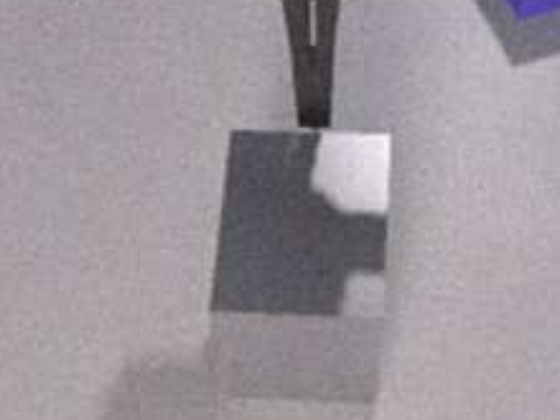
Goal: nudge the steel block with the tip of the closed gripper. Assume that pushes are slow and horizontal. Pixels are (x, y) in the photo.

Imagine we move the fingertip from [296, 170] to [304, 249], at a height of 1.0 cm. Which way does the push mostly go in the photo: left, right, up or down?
down

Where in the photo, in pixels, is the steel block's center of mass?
[305, 271]

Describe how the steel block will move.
It slides along with almost no turn.
